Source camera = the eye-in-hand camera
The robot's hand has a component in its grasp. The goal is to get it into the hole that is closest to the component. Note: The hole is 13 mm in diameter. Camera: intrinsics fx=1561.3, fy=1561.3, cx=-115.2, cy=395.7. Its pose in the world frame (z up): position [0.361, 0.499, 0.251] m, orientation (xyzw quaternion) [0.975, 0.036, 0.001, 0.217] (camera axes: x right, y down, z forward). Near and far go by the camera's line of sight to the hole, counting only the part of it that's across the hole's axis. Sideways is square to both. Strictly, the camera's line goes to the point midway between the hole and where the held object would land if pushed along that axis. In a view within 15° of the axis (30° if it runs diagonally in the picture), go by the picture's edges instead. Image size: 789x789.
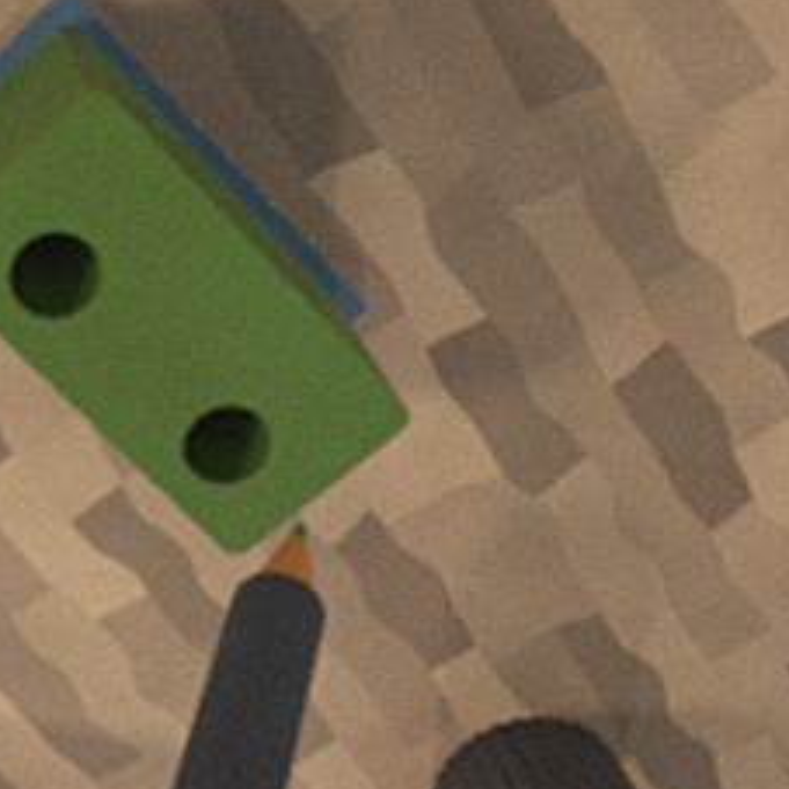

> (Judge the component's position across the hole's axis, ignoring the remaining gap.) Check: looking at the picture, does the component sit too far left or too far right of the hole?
Too far right

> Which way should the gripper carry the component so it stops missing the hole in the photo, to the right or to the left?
It should carry it to the left.

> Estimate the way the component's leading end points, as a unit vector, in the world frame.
[0.34, 0.11, -0.93]

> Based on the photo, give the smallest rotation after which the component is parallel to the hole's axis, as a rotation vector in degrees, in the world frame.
[-6, 20, 0]

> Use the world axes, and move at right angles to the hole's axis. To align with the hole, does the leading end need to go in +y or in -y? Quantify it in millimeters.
-y, 2.4 mm

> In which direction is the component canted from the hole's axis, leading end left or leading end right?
Right

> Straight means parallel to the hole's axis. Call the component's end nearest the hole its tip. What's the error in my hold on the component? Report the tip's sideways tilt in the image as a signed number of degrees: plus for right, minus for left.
21°

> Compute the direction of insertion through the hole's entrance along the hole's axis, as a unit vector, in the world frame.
[0.00, 0.00, -1.00]
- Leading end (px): x=300, y=526
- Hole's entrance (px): x=227, y=445
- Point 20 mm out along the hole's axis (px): x=254, y=512
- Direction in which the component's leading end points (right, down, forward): [0.36, -0.47, 0.80]
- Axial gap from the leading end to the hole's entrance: 27.4 mm
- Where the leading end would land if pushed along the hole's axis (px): x=257, y=432
